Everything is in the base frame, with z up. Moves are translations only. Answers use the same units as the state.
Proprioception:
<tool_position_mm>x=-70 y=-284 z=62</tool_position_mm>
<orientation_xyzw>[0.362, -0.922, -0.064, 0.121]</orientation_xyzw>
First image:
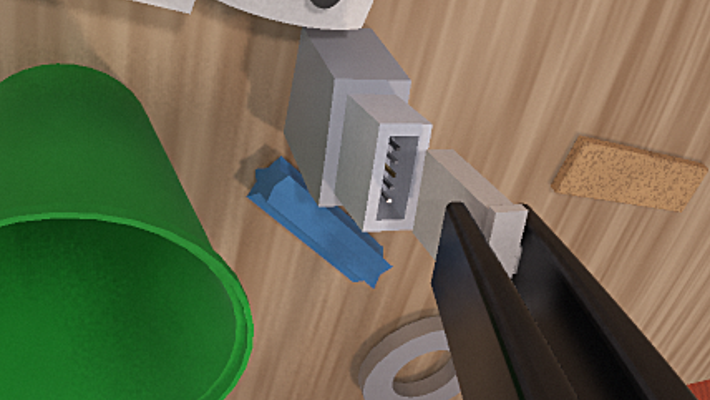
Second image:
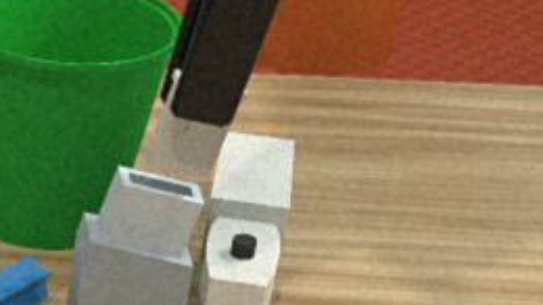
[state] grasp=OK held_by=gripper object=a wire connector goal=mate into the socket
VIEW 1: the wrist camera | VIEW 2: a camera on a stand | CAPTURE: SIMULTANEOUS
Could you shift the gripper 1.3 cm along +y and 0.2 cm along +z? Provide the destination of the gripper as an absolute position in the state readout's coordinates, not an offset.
x=-70 y=-271 z=64
